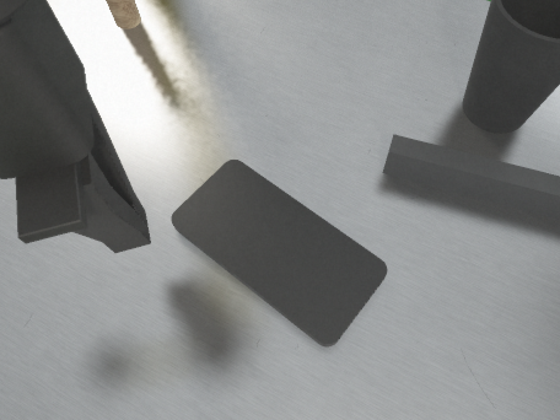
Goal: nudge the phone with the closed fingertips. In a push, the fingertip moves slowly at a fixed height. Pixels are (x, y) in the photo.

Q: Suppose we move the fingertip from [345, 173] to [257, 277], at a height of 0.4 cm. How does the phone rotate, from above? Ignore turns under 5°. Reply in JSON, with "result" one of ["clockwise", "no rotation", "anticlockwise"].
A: {"result": "clockwise"}
